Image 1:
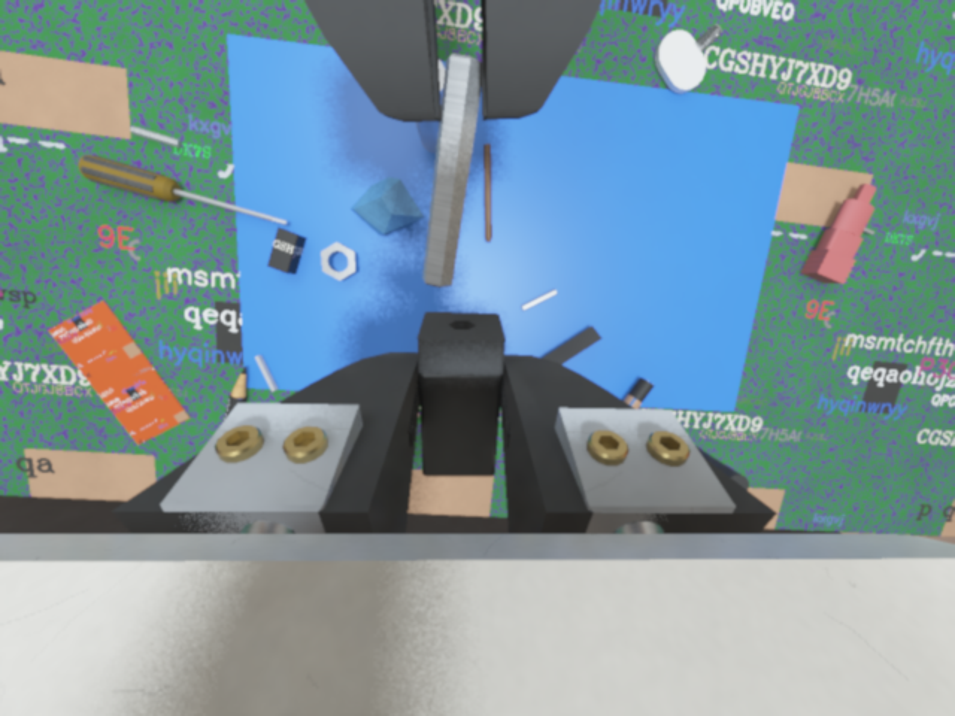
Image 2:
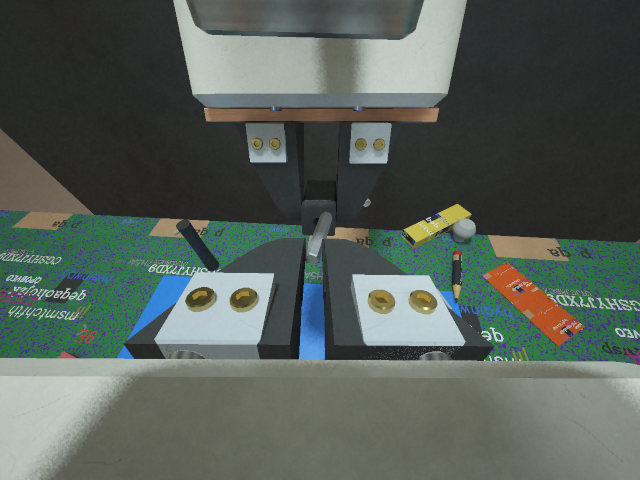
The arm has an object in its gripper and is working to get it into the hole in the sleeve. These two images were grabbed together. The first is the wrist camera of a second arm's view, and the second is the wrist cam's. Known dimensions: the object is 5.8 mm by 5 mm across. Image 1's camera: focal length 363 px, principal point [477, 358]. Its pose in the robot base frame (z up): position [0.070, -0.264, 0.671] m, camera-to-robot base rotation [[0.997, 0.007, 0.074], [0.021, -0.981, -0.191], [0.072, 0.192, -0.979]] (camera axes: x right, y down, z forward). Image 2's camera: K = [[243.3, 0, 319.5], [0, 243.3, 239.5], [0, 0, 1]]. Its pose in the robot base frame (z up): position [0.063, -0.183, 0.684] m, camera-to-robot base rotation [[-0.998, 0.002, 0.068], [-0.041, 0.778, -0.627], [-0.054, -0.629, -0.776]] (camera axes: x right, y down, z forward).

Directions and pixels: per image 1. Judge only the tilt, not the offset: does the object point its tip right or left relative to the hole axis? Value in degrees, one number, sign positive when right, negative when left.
-8
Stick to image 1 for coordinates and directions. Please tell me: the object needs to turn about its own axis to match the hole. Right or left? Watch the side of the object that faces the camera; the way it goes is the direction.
Right
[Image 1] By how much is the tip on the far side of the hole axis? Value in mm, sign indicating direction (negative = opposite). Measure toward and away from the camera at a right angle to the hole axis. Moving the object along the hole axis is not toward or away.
-10.9
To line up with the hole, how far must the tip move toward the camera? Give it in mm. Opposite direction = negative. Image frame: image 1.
-10.9
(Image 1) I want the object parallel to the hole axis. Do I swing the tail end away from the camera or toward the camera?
Away
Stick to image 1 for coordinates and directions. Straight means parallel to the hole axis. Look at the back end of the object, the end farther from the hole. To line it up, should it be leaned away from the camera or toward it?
Away
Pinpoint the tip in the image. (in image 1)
[437, 283]
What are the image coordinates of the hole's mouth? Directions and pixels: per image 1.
[462, 325]
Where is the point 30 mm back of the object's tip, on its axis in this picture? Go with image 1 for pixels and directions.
[462, 83]
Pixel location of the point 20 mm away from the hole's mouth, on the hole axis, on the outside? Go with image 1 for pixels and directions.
[464, 231]
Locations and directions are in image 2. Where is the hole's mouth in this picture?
[318, 222]
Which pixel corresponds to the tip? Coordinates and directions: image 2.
[326, 216]
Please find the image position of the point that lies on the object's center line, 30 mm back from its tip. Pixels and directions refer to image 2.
[313, 255]
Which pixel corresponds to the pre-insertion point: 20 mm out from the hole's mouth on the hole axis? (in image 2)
[315, 244]
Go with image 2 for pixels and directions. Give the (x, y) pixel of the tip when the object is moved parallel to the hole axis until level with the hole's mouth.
[327, 204]
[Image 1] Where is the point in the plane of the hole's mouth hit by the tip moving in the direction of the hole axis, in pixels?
[437, 344]
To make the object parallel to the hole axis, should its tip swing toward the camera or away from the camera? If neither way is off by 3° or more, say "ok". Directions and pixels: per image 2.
ok
